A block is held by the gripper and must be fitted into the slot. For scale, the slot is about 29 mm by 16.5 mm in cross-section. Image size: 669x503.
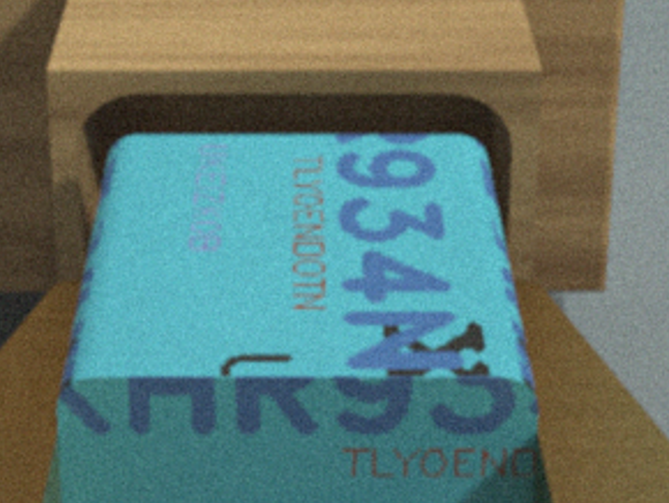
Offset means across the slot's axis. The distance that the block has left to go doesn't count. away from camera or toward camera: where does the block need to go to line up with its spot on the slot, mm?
away from camera, 1 mm

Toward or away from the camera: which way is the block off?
Toward the camera
